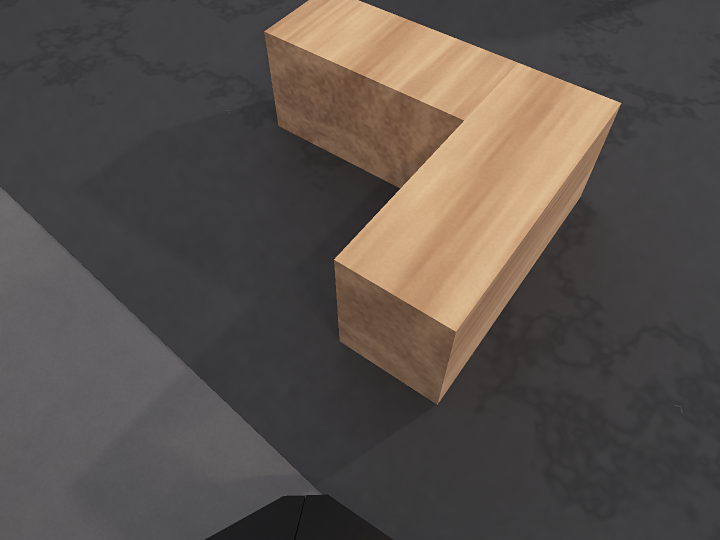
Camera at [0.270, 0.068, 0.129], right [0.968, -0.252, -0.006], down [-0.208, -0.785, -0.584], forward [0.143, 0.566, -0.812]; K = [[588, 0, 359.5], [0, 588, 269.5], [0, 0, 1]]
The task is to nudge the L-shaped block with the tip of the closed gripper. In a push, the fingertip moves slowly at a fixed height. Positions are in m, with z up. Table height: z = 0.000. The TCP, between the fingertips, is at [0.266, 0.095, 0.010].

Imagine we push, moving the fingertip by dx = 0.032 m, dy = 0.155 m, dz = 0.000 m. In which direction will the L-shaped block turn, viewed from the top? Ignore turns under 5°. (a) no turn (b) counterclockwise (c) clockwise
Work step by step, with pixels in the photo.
The push goes from [307, 531] to [306, 41].
In the photo, it goes mostly up.
The center of mass is at [434, 161]. Projected to the push's height, it's at [431, 178].
The push's line passes left of the center of mass.
Pushing up, left of the center of mass, turns it clockwise.
Answer: c

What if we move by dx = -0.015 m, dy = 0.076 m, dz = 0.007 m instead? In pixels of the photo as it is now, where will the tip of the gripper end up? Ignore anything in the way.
[184, 225]
